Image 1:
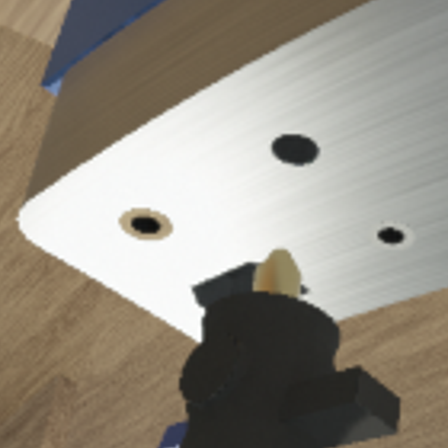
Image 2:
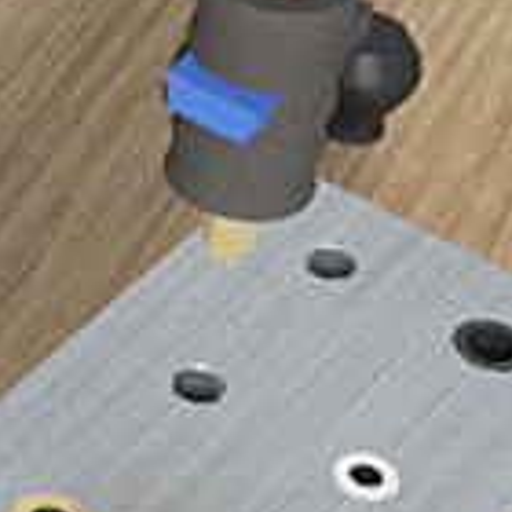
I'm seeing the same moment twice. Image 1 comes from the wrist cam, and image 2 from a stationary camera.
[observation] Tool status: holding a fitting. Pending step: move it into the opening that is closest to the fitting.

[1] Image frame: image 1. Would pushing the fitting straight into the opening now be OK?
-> Yes. It's lined up and straight, so slide it straight in.
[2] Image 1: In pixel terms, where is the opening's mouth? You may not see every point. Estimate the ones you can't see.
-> [295, 150]
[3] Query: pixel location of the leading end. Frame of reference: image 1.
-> [281, 253]
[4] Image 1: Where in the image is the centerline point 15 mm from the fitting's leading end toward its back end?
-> [267, 355]
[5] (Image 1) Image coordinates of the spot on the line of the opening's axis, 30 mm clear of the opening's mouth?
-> [270, 333]
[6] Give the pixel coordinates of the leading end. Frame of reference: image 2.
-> [223, 259]
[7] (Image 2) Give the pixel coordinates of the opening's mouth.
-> [198, 384]
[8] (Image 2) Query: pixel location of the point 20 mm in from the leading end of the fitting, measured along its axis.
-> [252, 110]
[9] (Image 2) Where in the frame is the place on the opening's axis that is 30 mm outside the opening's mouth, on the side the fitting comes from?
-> [241, 172]
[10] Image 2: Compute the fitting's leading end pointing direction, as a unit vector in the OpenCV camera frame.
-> [-0.07, 0.79, 0.61]
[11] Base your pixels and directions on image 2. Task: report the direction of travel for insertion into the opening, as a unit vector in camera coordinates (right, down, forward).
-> [-0.07, 0.79, 0.61]
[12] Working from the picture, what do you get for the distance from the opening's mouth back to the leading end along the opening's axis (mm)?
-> 18
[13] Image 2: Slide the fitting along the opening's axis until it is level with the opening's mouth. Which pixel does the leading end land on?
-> [198, 383]
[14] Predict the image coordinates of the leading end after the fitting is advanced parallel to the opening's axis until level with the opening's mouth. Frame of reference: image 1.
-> [295, 149]
